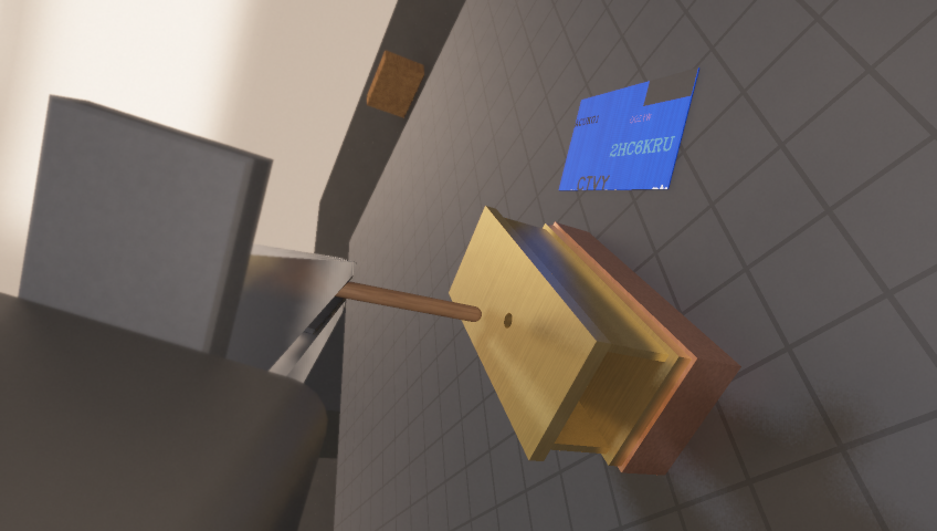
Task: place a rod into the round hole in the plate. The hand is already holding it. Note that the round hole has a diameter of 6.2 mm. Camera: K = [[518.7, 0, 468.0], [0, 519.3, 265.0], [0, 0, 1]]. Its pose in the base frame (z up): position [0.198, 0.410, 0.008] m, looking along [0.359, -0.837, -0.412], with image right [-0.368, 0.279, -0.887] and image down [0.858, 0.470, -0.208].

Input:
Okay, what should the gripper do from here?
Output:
It's lined up and straight, so slide it straight in.
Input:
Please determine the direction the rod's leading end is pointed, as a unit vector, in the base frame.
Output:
[0.00, 0.00, -1.00]
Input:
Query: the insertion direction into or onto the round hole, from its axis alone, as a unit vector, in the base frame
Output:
[0.00, 0.00, -1.00]
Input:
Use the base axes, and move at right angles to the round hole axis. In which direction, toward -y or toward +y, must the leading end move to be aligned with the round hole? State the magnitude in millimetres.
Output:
0.0 mm
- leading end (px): (480, 315)
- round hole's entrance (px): (508, 320)
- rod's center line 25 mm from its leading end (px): (420, 303)
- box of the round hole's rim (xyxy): [504, 312, 512, 328]
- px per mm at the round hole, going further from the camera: 1.3
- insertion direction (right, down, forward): [0.89, 0.21, 0.41]
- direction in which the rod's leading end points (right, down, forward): [0.89, 0.21, 0.41]
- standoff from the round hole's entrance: 12.2 mm
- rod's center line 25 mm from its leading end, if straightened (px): (420, 303)
